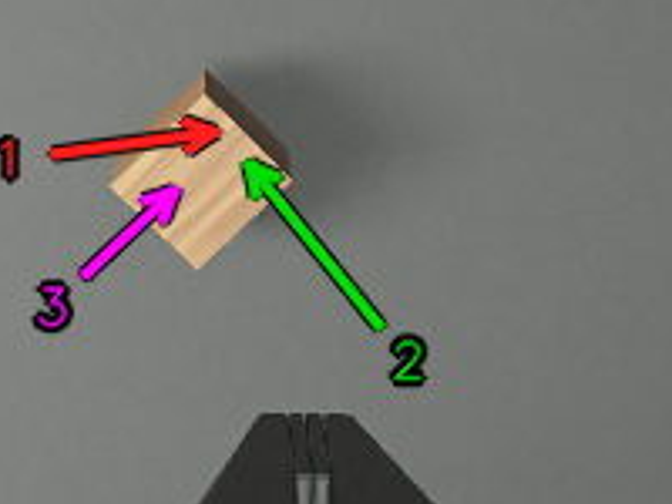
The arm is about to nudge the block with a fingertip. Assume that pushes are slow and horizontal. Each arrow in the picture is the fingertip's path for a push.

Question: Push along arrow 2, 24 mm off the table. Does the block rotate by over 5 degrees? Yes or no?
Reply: Yes
